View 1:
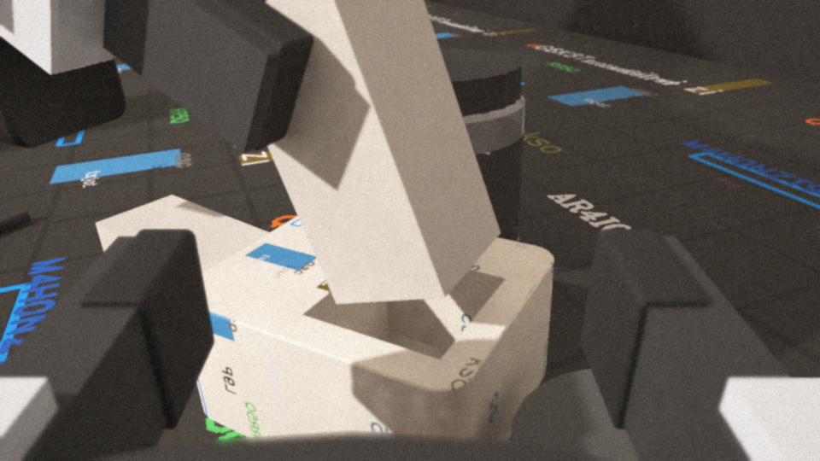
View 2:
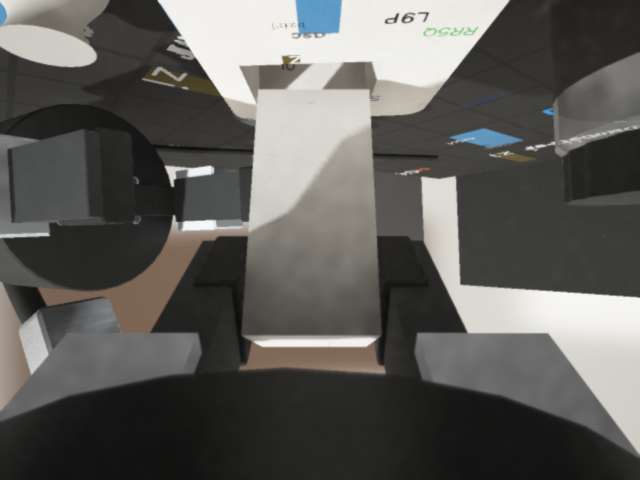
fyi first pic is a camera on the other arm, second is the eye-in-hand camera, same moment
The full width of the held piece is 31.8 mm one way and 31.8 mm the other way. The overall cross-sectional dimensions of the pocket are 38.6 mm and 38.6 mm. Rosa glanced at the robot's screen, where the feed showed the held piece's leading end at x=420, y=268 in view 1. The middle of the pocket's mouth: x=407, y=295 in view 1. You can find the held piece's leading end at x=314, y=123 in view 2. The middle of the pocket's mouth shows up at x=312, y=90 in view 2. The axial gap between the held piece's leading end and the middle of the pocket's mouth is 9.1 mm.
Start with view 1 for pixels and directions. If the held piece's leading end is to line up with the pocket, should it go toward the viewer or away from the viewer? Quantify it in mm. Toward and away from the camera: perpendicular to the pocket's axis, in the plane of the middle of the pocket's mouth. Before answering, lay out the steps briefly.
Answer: View 1: leading end at x=420, y=268, pocket at x=407, y=295
View 2: leading end at x=314, y=123, pocket at x=312, y=90
Let g be the gap along the axis, d the offset away from view 1's camera, and s the offset to the right in view 1
s ≈ 3.4 mm
In view 1 it looks 6.8 mm out along the axis: 0.84 g + 0.54 d - 0.01 s = 6.8
In view 2 it looks 0.3 mm across the axis (right is positive): 0.86 d + 0.51 s = 0.3
Solving: g = 9.2 mm, d = -1.7 mm
=> Away, 1.7 mm
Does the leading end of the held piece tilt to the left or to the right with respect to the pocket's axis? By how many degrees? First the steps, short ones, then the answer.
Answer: Leading end at x=420, y=268
50 mm back along its center line: x=346, y=74
If it were straight, that would be at x=413, y=64
The difference has a component of 68.9 px to the left
At about 4.56 px/mm, that's 68.9 / 4.56 = 15.1 mm
Its back end leans asin(15.1 / 50) = 18° that way, so its leading end points to the right
=> Right, 18°
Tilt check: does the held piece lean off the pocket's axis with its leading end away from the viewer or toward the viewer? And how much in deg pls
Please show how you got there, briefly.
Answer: If it were straight, the held piece would be seen about 60° from end-on
It's seen about 69° from end-on
Its back end leans 69 - 60 = 9° away from the viewer, so its leading end points toward the viewer
=> Toward, 9°
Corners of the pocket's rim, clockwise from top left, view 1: x=301, y=314, x=384, y=248, x=505, y=278, x=440, y=359
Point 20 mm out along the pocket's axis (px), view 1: x=404, y=226
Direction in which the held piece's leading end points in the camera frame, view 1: [0.34, 0.89, 0.29]
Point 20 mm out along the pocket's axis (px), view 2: x=314, y=154
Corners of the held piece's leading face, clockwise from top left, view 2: x=258, y=89, x=369, y=89, x=359, y=149, x=271, y=149
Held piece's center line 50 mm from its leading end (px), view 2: x=313, y=273
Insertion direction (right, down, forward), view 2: [-0.04, -1.00, 0.01]
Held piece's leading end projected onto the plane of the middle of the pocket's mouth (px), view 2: x=313, y=95
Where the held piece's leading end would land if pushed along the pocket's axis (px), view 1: x=421, y=298
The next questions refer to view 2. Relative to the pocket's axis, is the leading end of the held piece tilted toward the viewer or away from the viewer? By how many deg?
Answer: Away, 19°
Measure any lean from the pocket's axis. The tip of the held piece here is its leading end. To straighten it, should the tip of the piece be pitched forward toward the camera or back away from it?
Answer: The tip should be pitched forward toward the camera.
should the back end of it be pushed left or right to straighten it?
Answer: right
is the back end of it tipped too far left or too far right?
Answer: left
